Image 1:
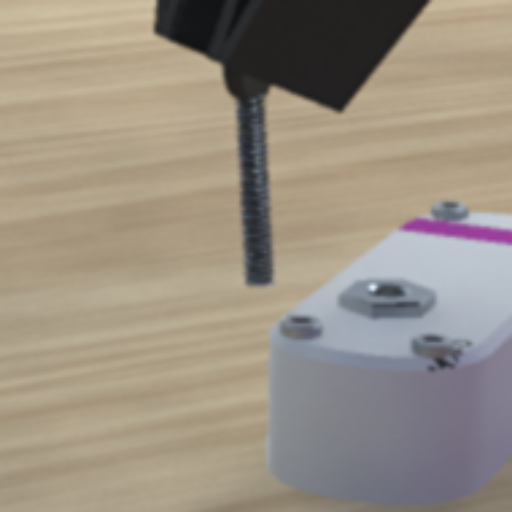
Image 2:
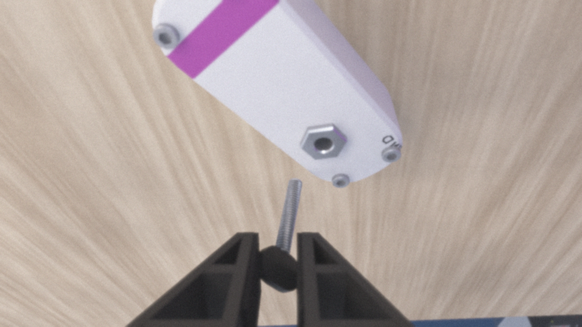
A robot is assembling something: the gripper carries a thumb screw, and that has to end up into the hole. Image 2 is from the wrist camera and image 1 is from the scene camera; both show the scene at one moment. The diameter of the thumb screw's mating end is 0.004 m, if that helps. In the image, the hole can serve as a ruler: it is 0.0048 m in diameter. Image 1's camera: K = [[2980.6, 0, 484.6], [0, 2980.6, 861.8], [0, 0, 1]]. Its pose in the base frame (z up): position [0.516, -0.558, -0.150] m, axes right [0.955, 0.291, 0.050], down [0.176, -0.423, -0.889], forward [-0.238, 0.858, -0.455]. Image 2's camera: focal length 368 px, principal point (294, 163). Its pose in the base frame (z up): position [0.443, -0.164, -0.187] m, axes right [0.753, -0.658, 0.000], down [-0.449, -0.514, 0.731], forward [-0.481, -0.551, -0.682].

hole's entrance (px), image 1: (387, 290)
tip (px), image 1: (259, 284)
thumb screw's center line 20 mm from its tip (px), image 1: (251, 116)
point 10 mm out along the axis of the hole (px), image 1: (390, 210)
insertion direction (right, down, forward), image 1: [-0.05, 0.89, 0.46]
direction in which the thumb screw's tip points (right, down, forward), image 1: [0.03, 0.94, 0.34]
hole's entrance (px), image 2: (323, 145)
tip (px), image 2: (295, 182)
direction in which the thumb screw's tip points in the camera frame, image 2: [0.15, -0.72, 0.68]
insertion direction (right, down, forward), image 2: [0.00, -0.73, 0.68]
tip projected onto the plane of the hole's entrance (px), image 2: (295, 181)
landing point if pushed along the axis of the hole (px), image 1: (259, 287)
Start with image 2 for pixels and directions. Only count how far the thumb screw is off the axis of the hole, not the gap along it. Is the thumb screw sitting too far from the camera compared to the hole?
Yes
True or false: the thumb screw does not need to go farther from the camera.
True
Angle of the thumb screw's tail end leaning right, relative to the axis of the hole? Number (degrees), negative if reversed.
-9
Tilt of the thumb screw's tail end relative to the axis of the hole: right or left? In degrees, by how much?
left, 9°
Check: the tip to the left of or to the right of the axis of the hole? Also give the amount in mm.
left, 7.8 mm
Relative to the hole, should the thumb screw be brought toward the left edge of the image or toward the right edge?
It should be brought toward the right edge.
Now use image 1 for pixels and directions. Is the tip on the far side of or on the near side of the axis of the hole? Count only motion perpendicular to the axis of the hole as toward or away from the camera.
near side
